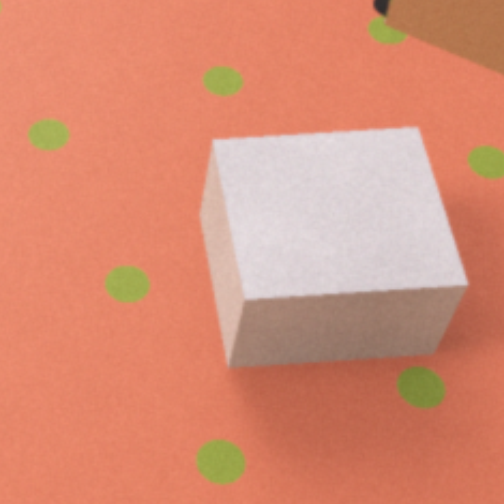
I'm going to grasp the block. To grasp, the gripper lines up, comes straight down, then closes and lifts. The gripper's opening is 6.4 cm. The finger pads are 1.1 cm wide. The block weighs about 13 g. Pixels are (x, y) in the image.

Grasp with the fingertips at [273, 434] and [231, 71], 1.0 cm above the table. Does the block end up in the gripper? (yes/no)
yes
